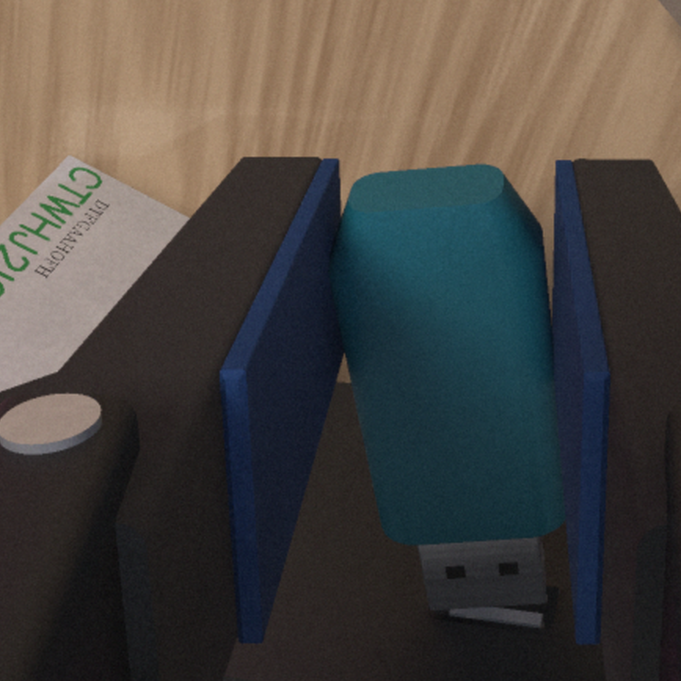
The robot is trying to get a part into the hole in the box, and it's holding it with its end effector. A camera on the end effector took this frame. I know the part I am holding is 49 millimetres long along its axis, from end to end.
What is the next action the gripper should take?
Tilt the part's tail end 2.1° toward the viewer, pivoting on its tip. Twist it 12.2° clockwise, as seen from its tail end. Move the part 0.7 mm to the right and 0.5 mm toward the viewer. Then push it straight in.
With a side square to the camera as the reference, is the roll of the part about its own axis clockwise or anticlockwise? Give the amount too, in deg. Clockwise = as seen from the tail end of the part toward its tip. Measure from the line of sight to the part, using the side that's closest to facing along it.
Clockwise, 8.4°
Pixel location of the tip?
[488, 590]
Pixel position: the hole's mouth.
[496, 600]
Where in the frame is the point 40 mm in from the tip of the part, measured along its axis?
[440, 278]
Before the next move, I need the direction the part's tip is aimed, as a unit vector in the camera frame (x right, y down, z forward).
[0.09, 0.87, 0.49]
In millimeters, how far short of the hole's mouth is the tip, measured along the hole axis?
1.2 mm
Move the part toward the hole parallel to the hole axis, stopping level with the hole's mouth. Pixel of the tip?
[489, 597]
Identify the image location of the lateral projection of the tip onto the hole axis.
[495, 593]
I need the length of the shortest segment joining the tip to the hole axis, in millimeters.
0.9 mm
